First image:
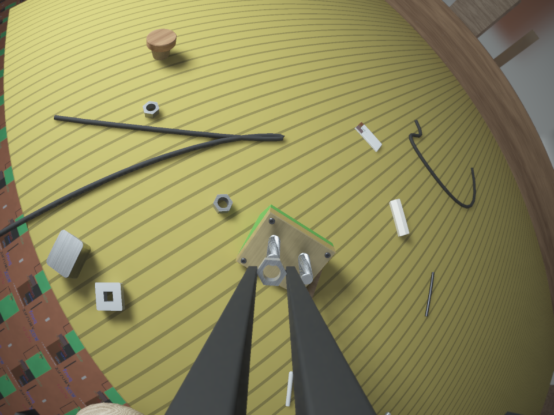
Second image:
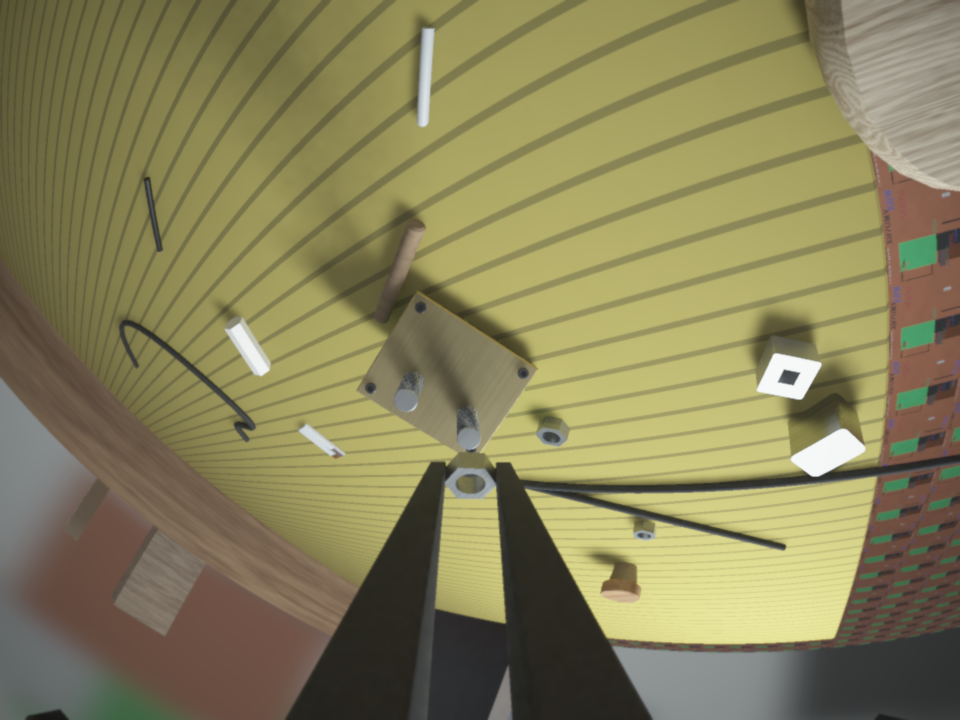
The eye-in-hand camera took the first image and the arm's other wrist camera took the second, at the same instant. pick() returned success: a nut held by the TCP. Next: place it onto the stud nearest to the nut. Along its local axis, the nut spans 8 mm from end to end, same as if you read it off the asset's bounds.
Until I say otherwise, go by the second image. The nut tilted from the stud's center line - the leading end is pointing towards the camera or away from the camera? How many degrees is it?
towards, 20.9 degrees
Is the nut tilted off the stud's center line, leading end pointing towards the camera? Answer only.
yes
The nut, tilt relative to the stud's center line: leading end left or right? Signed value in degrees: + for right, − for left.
3.9
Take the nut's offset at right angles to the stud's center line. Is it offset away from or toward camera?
Away
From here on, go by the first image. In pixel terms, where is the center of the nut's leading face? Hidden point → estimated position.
[271, 270]
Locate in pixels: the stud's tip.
[272, 260]
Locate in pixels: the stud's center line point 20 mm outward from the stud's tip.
[271, 276]
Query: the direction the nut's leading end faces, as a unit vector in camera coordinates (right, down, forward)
[-0.02, 0.04, 1.00]
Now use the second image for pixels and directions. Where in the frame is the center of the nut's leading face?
[470, 467]
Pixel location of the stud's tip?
[468, 438]
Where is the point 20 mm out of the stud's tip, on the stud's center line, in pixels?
[470, 457]
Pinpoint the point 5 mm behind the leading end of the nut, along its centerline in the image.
[470, 477]
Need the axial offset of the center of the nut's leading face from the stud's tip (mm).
19.3 mm
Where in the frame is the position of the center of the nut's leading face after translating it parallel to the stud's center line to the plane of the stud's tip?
[469, 448]
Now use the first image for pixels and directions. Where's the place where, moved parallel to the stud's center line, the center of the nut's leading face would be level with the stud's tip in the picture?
[272, 255]
